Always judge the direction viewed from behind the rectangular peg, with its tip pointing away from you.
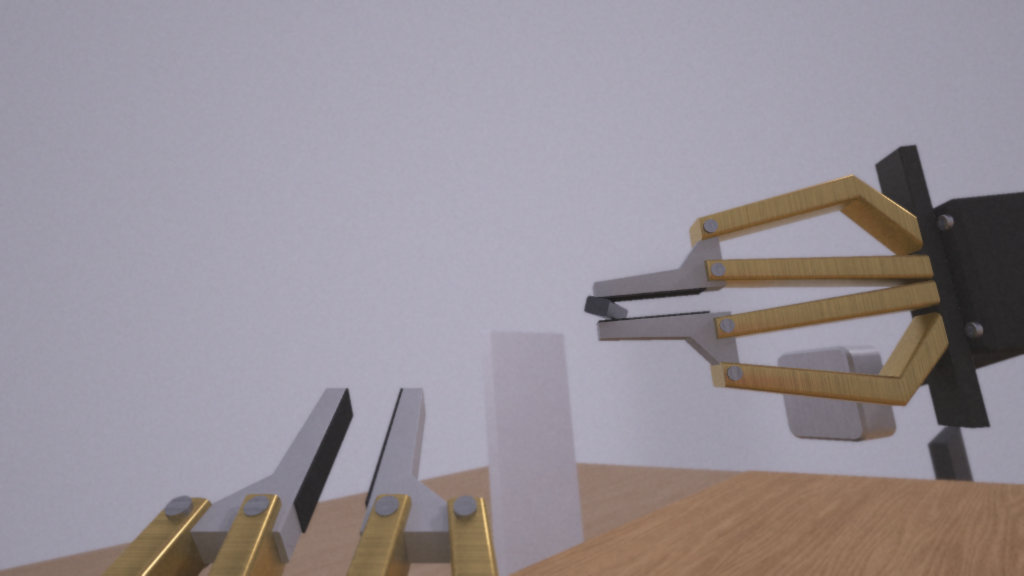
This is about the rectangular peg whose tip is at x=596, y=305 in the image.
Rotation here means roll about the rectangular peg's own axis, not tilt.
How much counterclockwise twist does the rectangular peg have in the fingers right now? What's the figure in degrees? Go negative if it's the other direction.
20
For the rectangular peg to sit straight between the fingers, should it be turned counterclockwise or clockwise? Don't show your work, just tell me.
Clockwise
